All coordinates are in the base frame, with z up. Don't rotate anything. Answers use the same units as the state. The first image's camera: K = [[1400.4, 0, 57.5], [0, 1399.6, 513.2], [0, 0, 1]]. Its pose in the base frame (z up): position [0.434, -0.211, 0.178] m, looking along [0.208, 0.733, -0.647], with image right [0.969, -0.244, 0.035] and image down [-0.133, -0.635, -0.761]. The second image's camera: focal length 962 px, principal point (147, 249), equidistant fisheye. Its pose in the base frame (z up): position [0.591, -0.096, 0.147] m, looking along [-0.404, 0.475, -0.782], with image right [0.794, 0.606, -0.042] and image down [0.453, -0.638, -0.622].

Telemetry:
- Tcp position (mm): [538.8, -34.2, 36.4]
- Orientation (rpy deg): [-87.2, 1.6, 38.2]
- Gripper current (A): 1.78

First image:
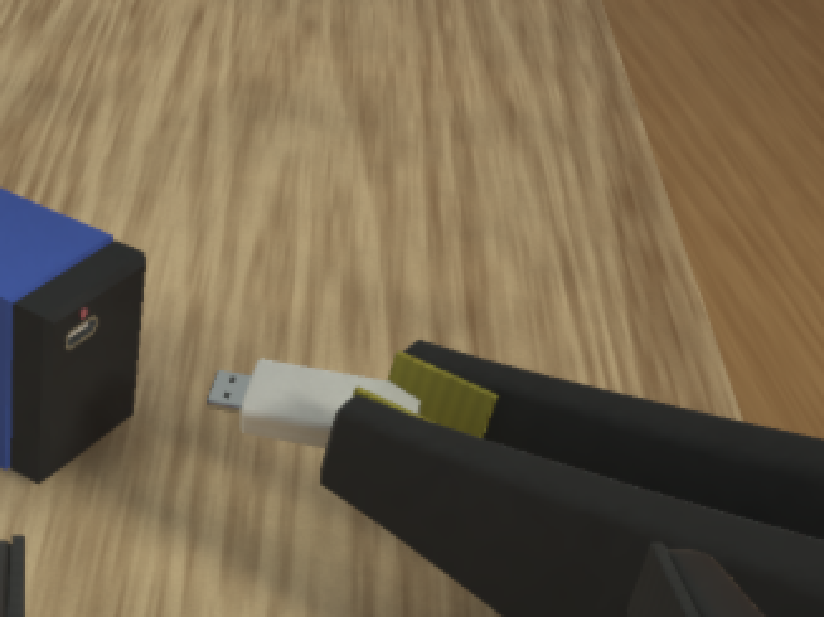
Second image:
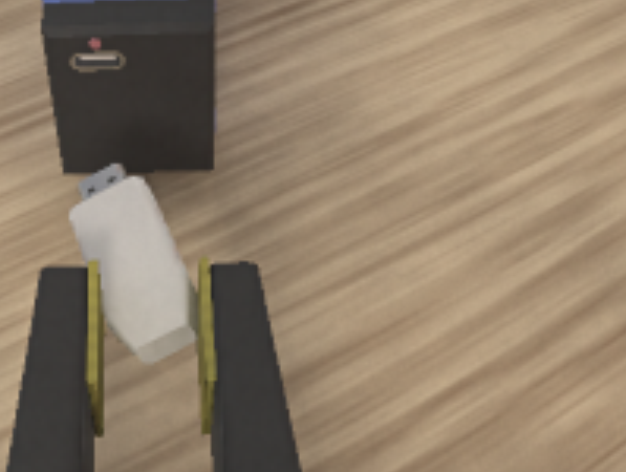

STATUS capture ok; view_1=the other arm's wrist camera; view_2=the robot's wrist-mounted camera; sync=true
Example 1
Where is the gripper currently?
[538.8, -34.2, 36.4]

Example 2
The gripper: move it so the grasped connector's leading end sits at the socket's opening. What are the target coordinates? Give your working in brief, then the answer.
Now at [538.8, -34.2, 36.4]
Move by [-18.6, 22.2, 0.2]
x: 538.8 - 18.6 = 520.2
y: -34.2 + 22.2 = -12.0
z: 36.4 + 0.2 = 36.6
So: [520.2, -12.0, 36.6]
